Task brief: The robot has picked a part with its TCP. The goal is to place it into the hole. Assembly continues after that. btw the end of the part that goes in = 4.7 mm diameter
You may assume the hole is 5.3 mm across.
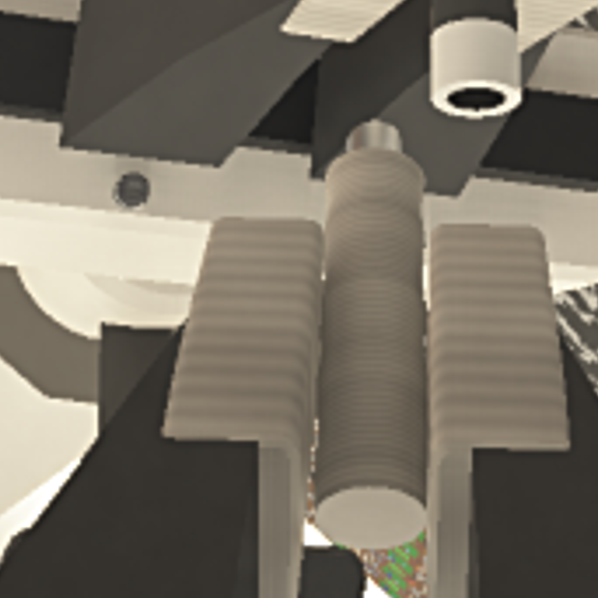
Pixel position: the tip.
[375, 138]
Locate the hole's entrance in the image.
[476, 99]
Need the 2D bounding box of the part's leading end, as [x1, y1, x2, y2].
[348, 120, 401, 157]
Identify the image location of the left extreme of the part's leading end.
[348, 139]
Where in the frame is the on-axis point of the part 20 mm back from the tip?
[373, 334]
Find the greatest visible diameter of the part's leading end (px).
53
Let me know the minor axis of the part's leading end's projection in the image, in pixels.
36
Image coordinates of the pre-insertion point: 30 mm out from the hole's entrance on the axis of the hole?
[485, 463]
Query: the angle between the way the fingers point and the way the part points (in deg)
21.2
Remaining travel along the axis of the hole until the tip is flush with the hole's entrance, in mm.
3.1 mm
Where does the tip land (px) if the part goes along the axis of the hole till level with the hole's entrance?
[375, 105]
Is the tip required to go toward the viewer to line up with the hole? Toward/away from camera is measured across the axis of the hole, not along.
Yes
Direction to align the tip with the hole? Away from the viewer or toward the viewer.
Toward
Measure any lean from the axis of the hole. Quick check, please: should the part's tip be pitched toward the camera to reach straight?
Yes
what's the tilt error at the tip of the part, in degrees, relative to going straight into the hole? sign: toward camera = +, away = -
-20.7°
